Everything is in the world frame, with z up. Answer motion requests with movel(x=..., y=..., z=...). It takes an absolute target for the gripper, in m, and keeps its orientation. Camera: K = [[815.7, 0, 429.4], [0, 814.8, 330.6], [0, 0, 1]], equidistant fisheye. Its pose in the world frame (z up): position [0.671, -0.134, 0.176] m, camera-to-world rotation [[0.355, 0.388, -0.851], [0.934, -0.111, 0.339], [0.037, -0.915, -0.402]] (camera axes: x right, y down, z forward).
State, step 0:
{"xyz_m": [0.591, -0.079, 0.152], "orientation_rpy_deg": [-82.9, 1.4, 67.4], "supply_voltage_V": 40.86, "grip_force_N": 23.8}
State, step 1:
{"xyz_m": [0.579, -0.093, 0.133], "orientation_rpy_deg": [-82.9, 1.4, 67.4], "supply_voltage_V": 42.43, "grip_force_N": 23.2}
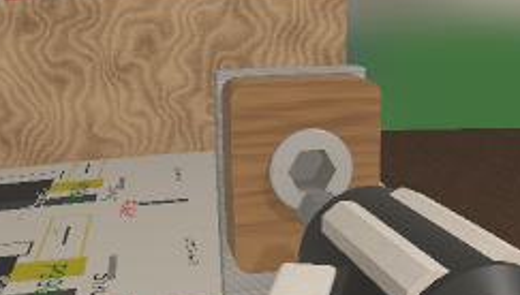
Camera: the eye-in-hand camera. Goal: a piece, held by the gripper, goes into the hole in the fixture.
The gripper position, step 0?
[0.591, -0.079, 0.152]
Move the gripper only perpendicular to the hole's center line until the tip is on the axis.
movel(x=0.579, y=-0.093, z=0.141)
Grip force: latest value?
23.2 N
